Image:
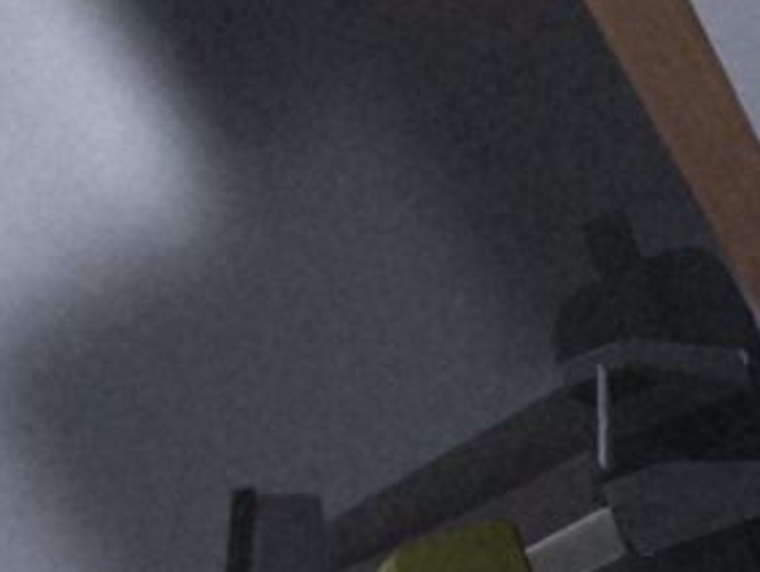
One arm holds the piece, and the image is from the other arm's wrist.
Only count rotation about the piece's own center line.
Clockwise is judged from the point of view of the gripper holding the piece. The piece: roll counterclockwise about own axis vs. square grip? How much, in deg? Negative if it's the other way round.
18.3
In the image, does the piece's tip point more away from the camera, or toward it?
toward
